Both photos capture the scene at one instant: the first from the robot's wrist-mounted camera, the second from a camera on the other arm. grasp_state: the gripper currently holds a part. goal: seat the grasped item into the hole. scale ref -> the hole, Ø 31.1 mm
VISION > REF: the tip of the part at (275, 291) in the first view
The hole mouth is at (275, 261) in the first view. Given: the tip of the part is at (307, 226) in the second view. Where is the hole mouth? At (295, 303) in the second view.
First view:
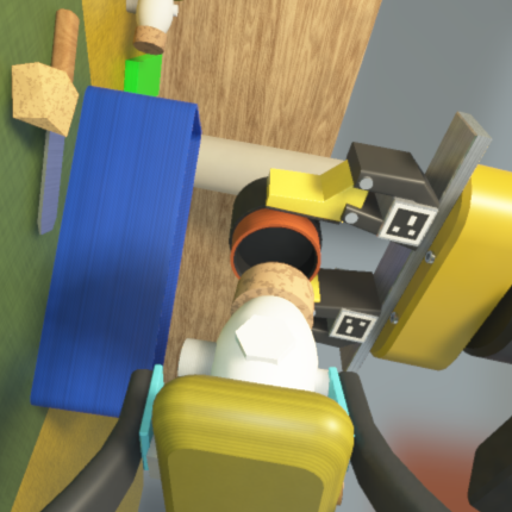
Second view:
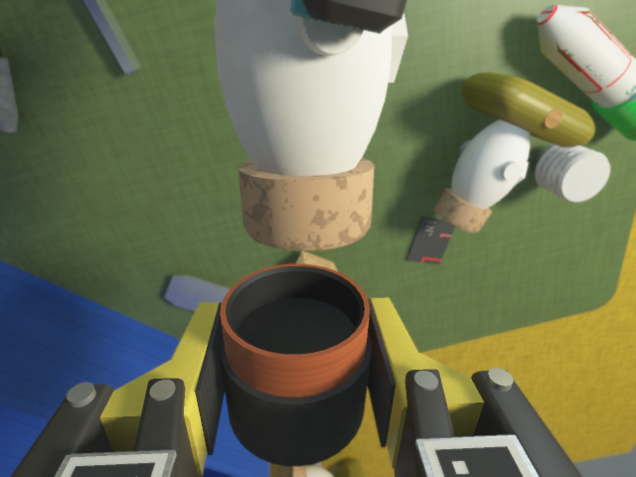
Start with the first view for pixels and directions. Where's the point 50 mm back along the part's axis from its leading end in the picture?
(256, 417)
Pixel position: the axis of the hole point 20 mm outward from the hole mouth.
(275, 296)
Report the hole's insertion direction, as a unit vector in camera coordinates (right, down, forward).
[0.06, -0.57, 0.82]
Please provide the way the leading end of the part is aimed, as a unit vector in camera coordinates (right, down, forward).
[0.17, -0.56, 0.81]
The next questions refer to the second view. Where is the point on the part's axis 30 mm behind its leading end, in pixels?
(304, 75)
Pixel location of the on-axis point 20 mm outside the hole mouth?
(294, 229)
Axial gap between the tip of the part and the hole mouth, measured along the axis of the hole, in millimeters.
20.4 mm
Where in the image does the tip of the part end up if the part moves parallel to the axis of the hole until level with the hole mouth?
(306, 300)
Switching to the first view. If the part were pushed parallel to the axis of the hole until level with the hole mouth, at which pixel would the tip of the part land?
(275, 255)
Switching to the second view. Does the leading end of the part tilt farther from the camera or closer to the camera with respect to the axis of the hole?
Closer
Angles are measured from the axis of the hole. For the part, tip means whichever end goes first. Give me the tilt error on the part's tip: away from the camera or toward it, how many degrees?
Toward the camera, 6°
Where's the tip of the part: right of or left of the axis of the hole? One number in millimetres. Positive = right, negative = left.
2.7
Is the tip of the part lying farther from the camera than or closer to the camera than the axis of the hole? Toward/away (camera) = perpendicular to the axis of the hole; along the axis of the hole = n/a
Farther
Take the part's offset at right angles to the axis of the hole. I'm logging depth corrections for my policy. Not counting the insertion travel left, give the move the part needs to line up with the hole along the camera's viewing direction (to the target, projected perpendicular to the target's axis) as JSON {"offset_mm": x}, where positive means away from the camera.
{"offset_mm": -0.9}
